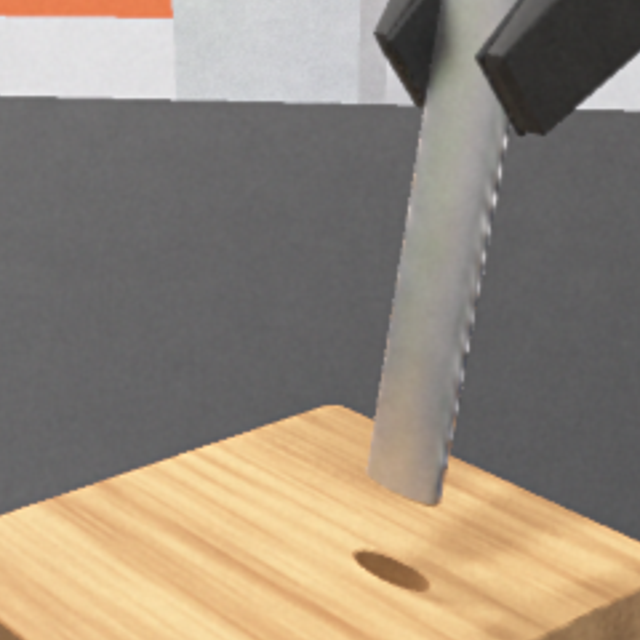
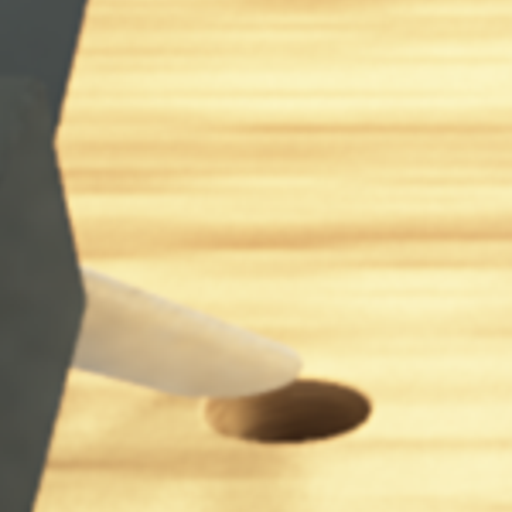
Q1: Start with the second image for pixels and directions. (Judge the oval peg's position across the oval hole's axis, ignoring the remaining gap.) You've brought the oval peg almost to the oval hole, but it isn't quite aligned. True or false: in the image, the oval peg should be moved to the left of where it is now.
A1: False

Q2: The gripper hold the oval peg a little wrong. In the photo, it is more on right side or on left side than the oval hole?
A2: Left side

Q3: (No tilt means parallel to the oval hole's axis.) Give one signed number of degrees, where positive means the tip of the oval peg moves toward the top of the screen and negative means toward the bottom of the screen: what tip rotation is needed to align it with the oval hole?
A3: -9

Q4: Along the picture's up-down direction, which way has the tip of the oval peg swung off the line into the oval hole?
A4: Upward

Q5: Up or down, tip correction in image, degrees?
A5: Down 9°
